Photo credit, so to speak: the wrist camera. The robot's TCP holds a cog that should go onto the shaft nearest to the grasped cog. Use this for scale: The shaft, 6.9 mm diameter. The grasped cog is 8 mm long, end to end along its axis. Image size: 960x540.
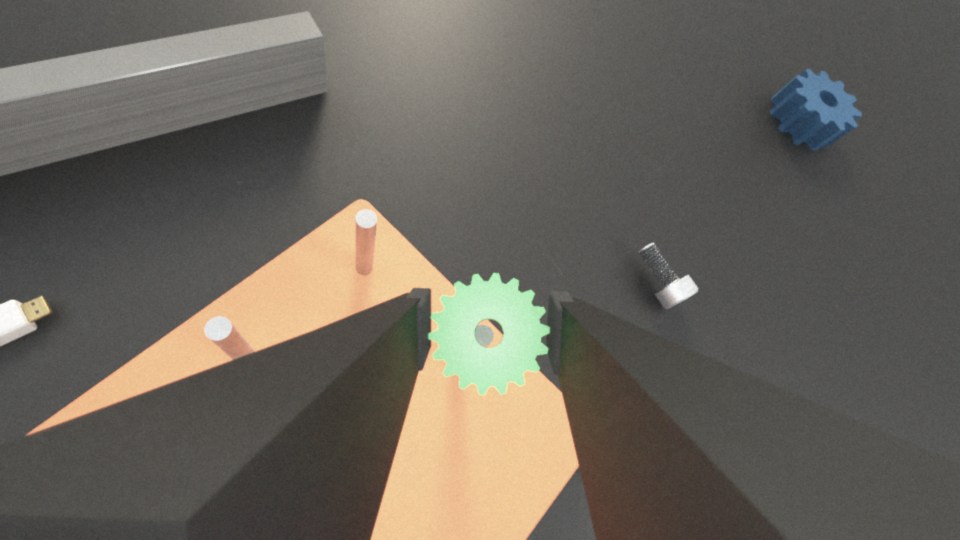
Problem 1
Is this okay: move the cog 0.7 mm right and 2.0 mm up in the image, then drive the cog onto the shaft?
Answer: No. Tilt the cog's top 14° right and 15° up in the image, pivoting on its leading end. Then make that move, and slide it straight on.
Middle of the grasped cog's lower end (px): (489, 333)
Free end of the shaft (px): (483, 334)
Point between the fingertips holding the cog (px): (489, 319)
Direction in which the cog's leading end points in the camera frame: [0.02, 0.14, 0.99]
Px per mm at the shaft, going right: 3.1
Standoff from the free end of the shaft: 9.3 mm
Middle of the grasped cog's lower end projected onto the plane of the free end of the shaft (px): (481, 341)
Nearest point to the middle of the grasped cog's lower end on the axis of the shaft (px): (491, 327)
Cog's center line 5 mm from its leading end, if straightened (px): (493, 328)
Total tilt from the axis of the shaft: 21°
